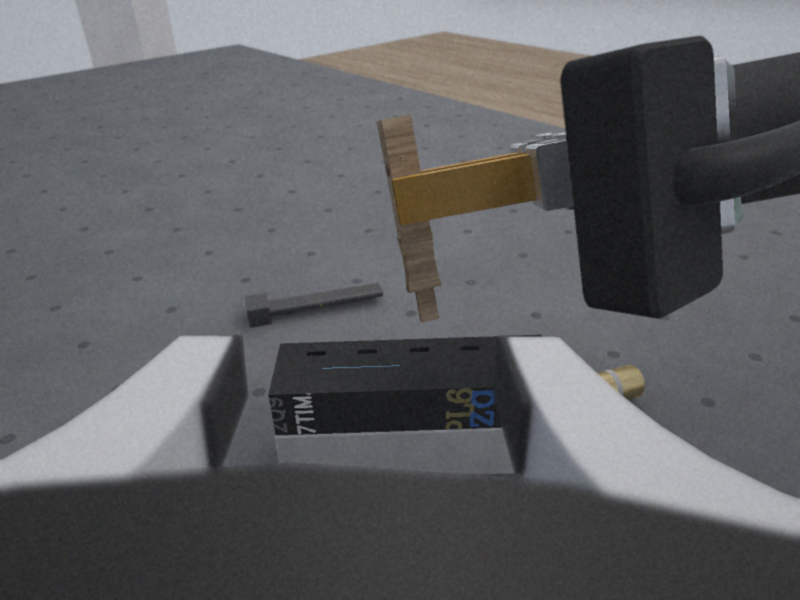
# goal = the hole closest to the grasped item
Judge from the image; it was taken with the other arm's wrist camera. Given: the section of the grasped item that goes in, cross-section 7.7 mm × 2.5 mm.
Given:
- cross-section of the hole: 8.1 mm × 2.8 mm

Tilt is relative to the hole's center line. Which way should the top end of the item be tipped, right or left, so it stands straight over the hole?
It should be tipped right.
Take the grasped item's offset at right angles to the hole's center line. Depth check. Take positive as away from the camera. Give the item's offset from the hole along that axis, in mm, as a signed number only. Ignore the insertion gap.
-1.5
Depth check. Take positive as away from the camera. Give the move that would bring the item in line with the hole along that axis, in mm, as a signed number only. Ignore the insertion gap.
+1.5
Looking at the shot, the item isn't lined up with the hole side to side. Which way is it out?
Right
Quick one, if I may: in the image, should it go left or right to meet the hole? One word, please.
left
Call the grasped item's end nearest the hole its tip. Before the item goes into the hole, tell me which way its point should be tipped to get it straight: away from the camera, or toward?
Away
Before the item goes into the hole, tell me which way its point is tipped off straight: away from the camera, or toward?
Toward
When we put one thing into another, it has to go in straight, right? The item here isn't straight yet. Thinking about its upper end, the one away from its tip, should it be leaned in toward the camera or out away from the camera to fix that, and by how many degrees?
In toward the camera, 18 degrees.
